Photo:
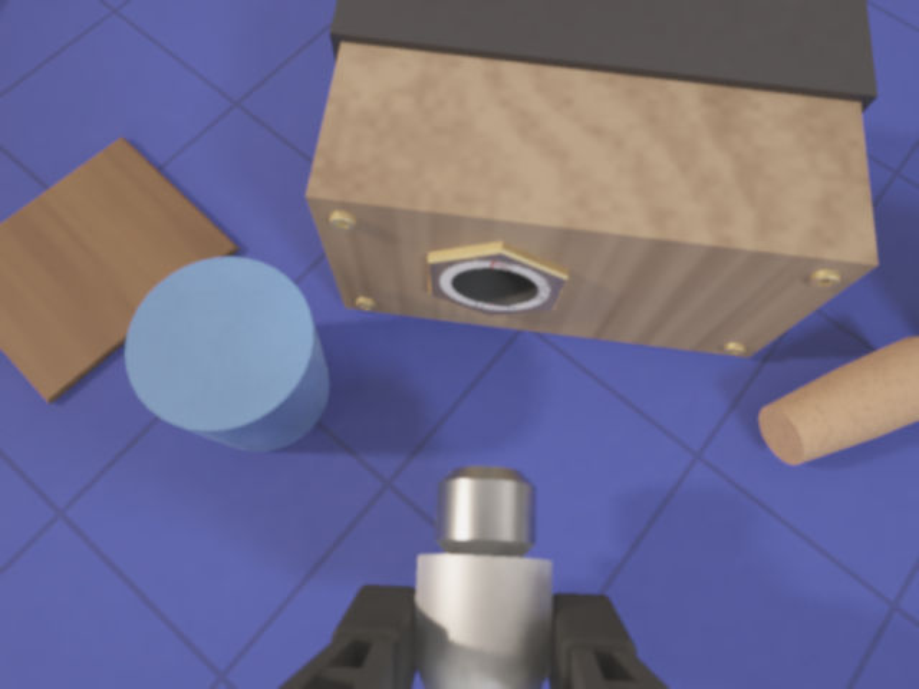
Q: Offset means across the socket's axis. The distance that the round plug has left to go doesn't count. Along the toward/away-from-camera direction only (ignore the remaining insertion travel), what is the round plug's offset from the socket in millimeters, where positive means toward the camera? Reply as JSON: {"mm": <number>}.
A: {"mm": 2.6}
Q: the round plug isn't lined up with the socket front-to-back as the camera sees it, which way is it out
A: forward, toward the camera
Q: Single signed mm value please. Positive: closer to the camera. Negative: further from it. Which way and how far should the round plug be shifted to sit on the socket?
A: -2.6
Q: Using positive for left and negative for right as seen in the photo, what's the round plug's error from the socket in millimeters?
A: -2.2 mm
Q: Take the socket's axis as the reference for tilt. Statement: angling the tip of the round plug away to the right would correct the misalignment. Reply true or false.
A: true
